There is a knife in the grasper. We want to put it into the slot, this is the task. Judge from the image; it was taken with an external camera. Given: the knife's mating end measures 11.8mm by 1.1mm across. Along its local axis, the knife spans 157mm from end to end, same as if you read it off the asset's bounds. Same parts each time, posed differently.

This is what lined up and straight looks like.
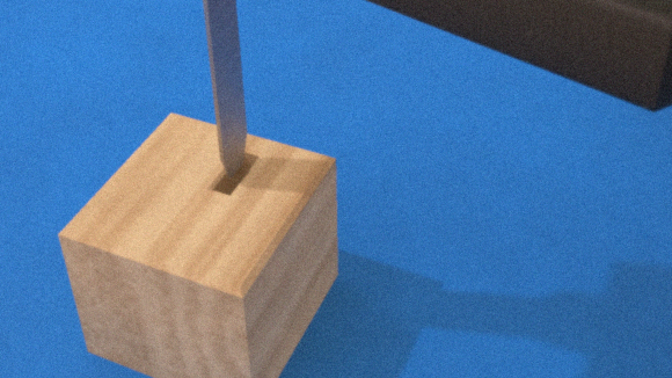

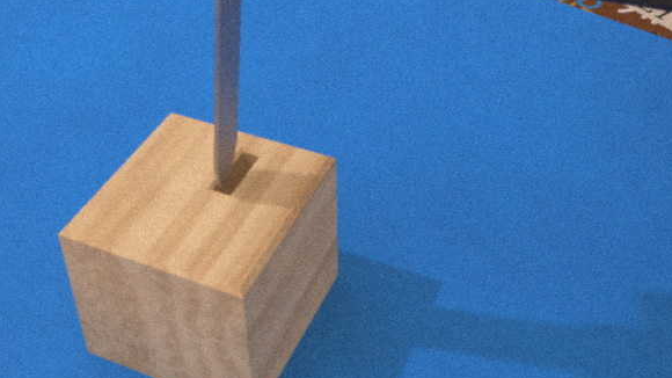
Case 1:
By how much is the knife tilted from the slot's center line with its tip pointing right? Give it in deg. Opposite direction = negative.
-5
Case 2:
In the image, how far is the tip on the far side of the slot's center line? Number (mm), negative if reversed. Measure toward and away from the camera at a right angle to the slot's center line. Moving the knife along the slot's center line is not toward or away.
-3.6
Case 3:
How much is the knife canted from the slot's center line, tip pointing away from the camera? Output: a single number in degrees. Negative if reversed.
4
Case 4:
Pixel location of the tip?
[225, 177]

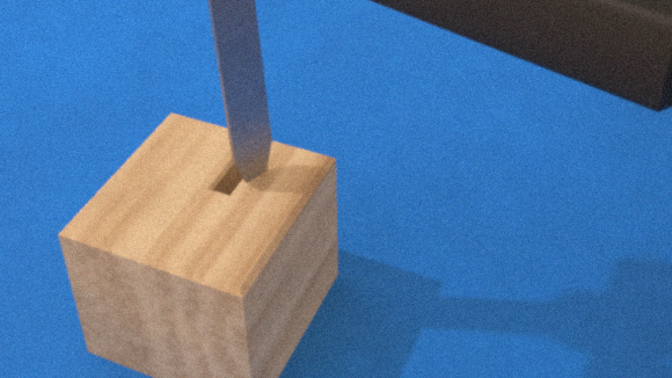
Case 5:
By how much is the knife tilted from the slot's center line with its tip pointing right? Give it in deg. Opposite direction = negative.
3
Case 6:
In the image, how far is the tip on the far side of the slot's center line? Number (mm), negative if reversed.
-3.0
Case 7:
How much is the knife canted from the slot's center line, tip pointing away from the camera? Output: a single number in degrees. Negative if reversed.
-2
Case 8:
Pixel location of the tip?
[256, 176]

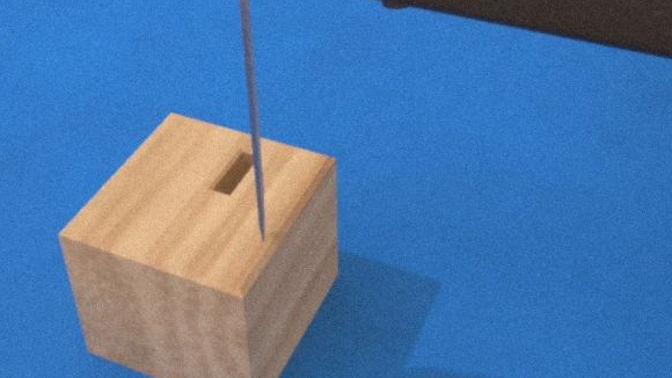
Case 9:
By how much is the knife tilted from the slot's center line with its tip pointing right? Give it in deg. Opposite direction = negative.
0
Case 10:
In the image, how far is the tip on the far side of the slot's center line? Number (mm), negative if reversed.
-25.1
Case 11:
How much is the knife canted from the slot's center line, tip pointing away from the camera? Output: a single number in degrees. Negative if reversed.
1
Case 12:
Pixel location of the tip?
[263, 231]

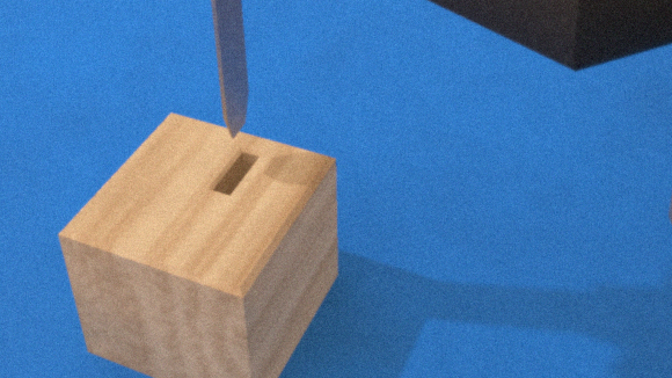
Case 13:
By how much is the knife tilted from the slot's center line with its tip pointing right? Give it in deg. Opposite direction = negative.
0
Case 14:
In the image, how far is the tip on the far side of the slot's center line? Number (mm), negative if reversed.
2.2
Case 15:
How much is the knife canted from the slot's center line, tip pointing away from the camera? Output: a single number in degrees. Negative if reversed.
0
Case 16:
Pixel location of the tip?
[238, 130]

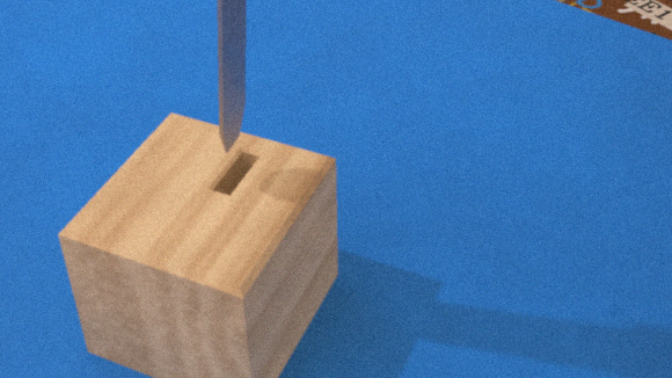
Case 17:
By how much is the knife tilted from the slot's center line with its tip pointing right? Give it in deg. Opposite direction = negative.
-4
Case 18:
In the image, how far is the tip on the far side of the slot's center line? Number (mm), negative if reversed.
-2.8
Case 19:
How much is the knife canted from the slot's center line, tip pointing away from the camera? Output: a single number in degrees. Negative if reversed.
5
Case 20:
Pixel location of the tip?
[232, 144]

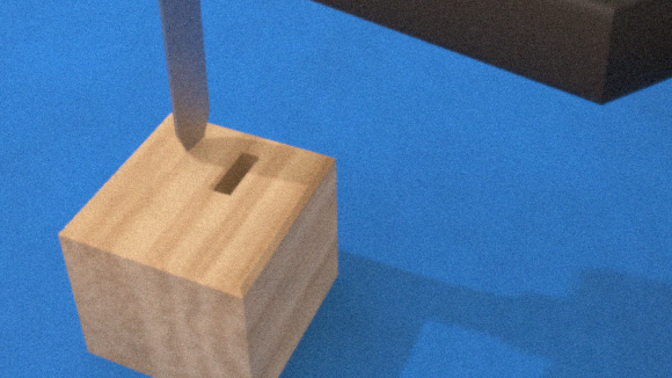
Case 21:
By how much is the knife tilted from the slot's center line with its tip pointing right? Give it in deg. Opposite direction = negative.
-1
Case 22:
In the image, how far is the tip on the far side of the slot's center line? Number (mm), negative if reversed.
11.6
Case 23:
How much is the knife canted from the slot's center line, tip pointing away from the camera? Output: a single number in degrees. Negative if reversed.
8
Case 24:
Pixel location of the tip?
[195, 143]

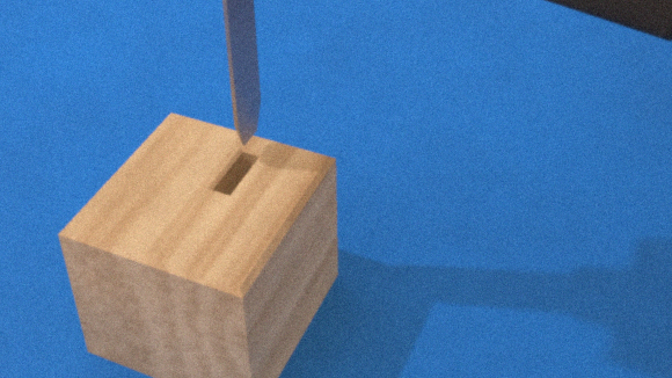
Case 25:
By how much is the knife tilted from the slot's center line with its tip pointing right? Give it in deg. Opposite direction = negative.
0
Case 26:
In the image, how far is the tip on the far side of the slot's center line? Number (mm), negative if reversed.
6.7
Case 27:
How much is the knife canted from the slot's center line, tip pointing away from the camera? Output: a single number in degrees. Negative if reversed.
0
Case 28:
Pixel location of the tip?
[250, 137]
